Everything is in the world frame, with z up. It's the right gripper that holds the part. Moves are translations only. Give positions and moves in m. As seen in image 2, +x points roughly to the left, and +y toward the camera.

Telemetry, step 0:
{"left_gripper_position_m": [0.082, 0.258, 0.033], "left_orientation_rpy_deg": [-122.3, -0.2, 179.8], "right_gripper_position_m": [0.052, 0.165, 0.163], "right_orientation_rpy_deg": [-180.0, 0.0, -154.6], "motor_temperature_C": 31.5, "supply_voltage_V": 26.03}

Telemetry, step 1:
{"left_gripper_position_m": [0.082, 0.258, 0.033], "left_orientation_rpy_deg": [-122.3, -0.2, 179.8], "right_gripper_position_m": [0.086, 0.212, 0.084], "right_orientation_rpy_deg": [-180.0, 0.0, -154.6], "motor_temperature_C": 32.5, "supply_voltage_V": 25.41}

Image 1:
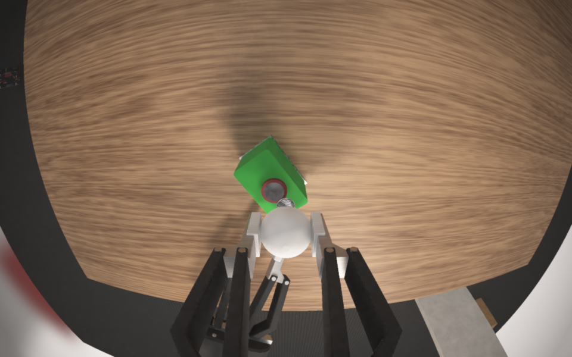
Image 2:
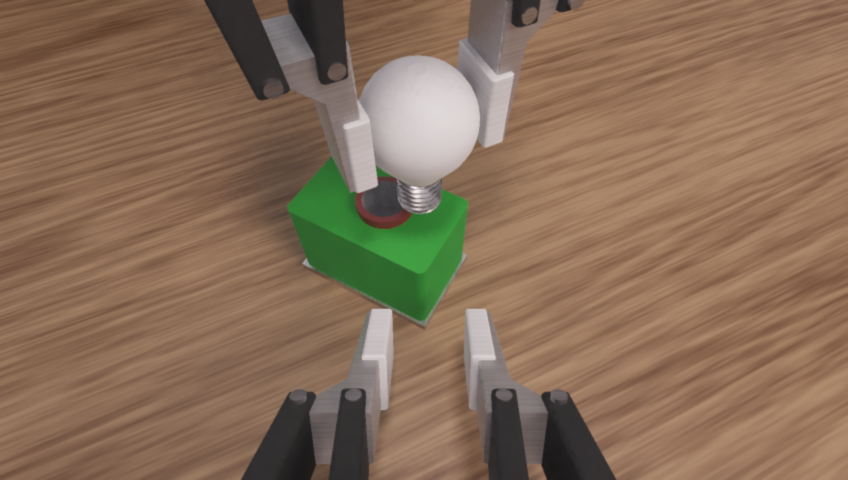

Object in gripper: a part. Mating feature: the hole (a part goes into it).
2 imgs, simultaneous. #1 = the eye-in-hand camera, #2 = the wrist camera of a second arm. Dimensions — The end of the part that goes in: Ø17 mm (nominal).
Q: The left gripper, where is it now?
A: [0.082, 0.258, 0.033]
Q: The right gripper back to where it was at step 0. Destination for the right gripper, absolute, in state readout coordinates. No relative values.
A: [0.052, 0.165, 0.163]
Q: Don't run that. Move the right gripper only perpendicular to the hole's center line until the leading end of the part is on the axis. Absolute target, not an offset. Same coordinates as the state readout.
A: [0.100, 0.207, 0.084]
